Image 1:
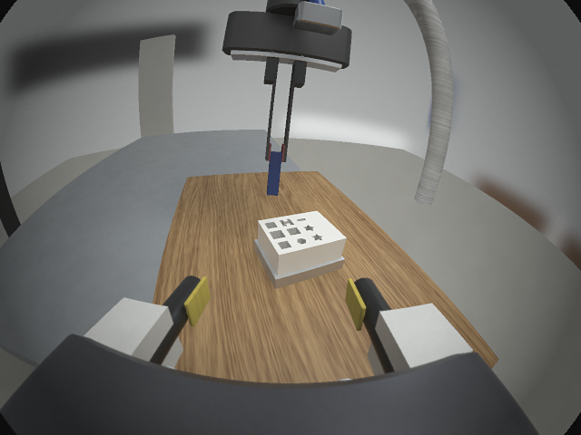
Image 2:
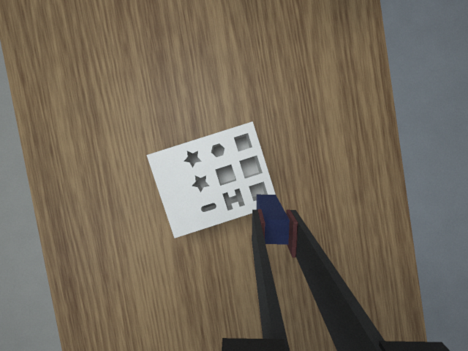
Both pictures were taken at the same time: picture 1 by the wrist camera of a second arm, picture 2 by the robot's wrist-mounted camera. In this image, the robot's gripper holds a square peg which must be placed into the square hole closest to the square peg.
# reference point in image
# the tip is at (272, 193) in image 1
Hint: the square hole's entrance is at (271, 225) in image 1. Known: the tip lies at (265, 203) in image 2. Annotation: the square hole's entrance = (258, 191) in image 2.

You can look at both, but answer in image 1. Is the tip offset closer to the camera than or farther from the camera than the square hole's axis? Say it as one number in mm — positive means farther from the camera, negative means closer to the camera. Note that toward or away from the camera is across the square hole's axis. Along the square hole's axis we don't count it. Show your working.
Tip at (272, 193), square hole at (271, 225)
Gap along the axis ≈ 44.3 mm
Pushed straight in, it lands at (270, 223)
Its miss has a component of 1.8 px farther from the camera
Scale that way ≈ 0.4 px/mm
Offset = 1.8 / 0.4 = 4.5 mm
Final answer: 4.5
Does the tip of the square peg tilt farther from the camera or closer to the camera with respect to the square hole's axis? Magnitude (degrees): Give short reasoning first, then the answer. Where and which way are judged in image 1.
If it were straight, the square peg would be seen about 65° from end-on
It's seen about 74° from end-on
Its tail end leans 74 - 65 = 9° farther from the camera, so its tip points closer to the camera
Final answer: 9 degrees closer
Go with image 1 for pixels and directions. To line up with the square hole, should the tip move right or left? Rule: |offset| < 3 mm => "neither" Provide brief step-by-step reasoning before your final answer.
Tip at (272, 193), square hole at (271, 225)
Gap along the axis ≈ 44.3 mm
Pushed straight in, it lands at (270, 223)
Its miss has a component of 0.1 px left
Scale that way ≈ 0.74 px/mm
Offset = 0.1 / 0.74 = 0.1 mm
Final answer: neither
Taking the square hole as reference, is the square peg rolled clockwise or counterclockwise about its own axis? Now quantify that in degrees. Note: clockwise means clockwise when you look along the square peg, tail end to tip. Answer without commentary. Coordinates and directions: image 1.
18 degrees clockwise
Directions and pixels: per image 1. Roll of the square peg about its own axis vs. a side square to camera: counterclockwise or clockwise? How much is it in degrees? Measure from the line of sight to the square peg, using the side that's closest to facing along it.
Hard to tell from this view: somewhere between 25 degrees clockwise and 17 degrees counterclockwise. A closer look or another angle would help.
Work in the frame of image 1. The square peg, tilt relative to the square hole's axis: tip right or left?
left
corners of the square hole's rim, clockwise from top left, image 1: (264, 223), (273, 221), (277, 227), (267, 228)
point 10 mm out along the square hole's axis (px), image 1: (271, 218)
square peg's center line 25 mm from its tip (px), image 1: (273, 174)
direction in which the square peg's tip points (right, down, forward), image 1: [-0.11, 0.92, 0.38]
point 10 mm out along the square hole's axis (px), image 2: (260, 192)
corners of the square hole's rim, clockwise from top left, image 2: (248, 186), (263, 181), (268, 196), (253, 201)
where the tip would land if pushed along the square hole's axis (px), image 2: (258, 196)
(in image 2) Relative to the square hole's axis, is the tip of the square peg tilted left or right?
right
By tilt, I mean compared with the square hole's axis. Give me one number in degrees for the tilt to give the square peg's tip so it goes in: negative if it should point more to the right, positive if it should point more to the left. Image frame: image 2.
+3°
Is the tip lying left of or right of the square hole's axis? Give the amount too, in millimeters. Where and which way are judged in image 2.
0.2 mm left
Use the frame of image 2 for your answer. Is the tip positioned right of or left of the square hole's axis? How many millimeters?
0.2 mm left
